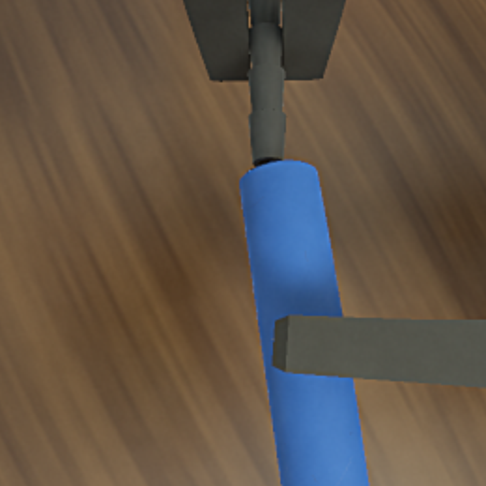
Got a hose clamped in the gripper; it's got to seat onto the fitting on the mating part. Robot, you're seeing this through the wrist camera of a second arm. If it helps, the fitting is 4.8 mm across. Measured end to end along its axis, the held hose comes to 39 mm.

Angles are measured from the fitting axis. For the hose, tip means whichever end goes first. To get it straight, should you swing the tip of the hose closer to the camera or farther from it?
closer

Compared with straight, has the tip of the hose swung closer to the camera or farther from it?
farther

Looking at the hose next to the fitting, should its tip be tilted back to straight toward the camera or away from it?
Its tip should be tilted back toward the camera.

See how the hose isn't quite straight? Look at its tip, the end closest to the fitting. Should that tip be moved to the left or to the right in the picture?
Right

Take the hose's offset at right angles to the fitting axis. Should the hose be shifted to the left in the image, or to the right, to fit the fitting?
It should be shifted to the left.

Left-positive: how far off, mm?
-1 mm

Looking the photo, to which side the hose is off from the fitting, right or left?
Right

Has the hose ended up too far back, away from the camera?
No

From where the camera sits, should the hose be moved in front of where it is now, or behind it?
behind

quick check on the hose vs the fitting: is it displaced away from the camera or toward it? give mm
toward the camera, 1 mm
